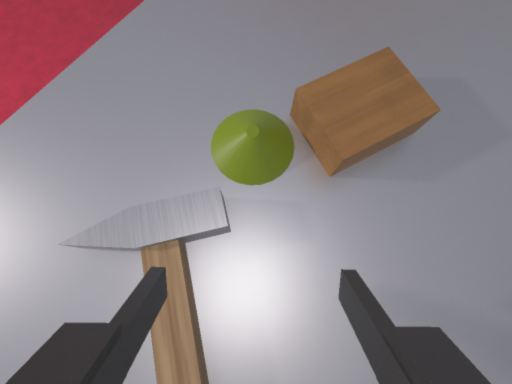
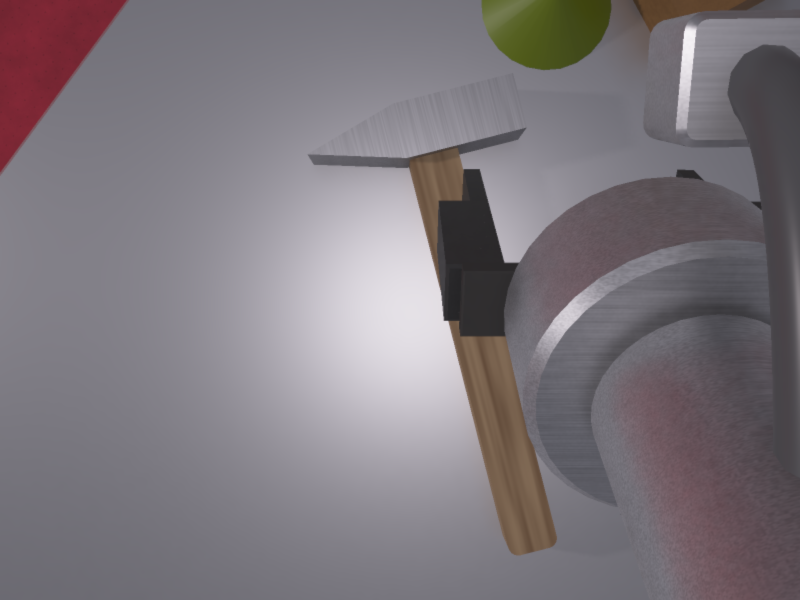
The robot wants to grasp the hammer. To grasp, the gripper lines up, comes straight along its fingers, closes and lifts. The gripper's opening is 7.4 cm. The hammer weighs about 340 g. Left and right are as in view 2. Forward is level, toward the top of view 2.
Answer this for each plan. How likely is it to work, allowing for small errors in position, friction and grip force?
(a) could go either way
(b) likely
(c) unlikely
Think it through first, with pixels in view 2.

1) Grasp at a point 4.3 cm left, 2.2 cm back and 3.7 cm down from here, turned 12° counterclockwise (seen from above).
Open fingertips: (370, 268) and (538, 231)
Their height above the table: 1.1 cm
Way in: clear.
The fingers overlap it by 1.1 cm from their tips.
Width at the pads: 2.0 cm
Once gripped, the pads press on it head-on.
Weight: about 340 g
Center of mass: (438, 153)
The pads can hold that.
Answer: b
